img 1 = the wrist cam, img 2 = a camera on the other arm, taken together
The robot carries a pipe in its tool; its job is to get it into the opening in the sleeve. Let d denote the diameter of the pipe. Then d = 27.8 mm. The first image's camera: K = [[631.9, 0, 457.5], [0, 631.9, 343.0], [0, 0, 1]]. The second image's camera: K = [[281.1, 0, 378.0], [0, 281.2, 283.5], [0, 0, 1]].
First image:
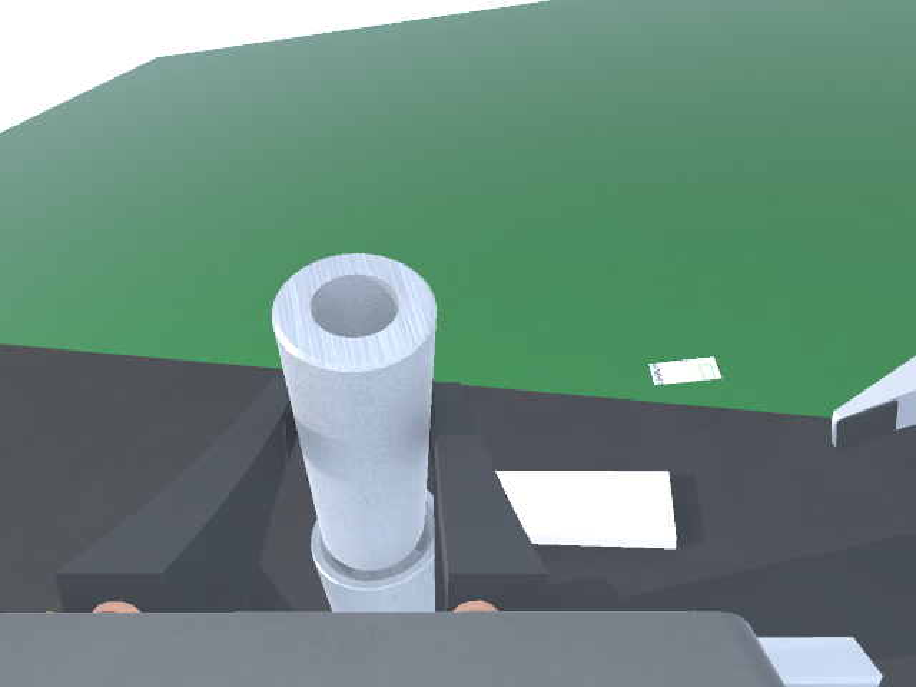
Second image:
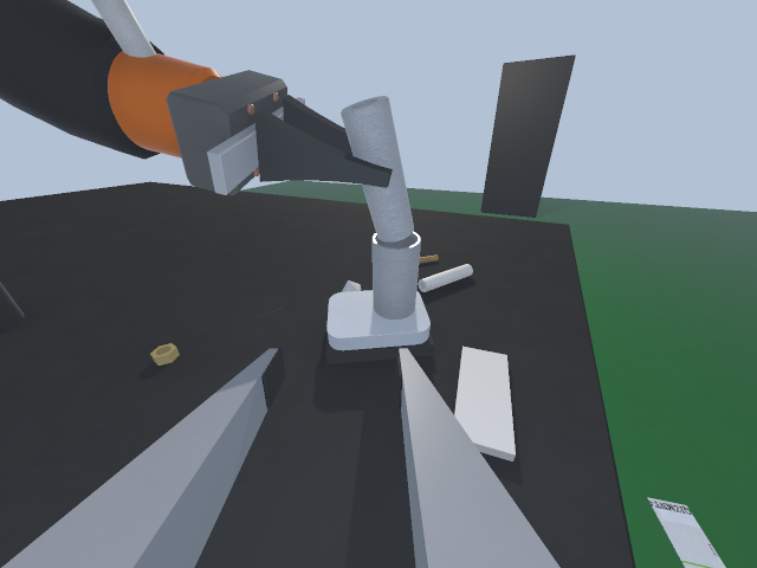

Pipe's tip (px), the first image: [372, 519]
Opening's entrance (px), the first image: [377, 528]
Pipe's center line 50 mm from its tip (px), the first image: [364, 414]
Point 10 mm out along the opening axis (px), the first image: [372, 505]
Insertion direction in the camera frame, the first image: [0.08, 0.80, 0.59]
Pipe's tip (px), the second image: [395, 231]
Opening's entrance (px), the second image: [396, 238]
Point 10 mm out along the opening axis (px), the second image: [396, 225]
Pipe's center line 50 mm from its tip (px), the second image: [378, 163]
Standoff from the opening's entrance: 5.3 mm
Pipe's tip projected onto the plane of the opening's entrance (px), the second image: [395, 237]
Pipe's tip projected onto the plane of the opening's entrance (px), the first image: [375, 531]
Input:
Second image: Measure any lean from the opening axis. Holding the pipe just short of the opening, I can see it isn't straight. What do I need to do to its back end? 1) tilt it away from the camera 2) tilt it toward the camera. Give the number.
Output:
1
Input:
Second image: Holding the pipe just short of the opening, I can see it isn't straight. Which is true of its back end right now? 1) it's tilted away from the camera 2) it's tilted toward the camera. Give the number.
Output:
2
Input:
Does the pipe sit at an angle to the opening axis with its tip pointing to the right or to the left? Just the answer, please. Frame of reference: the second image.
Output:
Right
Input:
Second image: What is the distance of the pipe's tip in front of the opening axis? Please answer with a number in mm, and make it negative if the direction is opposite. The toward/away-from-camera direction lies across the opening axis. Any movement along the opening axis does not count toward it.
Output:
-0.5
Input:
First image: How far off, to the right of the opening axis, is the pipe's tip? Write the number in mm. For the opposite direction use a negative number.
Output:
-0.7
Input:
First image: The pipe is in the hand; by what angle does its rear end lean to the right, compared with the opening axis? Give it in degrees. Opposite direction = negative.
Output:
4.1
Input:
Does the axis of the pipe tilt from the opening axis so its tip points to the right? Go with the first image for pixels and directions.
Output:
No
